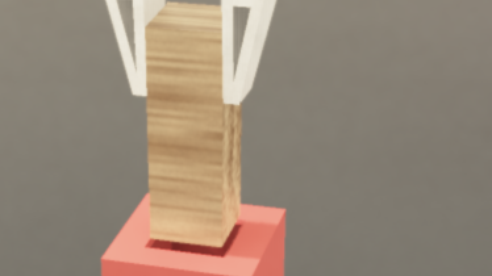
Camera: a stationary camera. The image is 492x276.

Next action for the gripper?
It's lined up and straight, so push it straight in.

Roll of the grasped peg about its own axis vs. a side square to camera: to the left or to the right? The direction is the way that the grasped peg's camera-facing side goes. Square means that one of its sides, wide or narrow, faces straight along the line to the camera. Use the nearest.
Left
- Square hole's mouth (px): (196, 233)
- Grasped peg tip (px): (195, 226)
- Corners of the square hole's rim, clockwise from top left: (170, 212), (241, 221), (222, 255), (148, 246)
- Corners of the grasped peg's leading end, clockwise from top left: (171, 206), (240, 214), (221, 247), (150, 238)
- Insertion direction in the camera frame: [0.03, 0.86, 0.51]
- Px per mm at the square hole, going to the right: 5.4
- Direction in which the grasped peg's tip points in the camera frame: [0.04, 0.86, 0.51]
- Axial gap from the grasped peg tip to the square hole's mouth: 2 mm
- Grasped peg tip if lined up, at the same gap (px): (195, 226)
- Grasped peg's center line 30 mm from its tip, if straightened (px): (194, 71)
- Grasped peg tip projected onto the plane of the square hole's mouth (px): (195, 233)
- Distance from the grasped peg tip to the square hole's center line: 0 mm
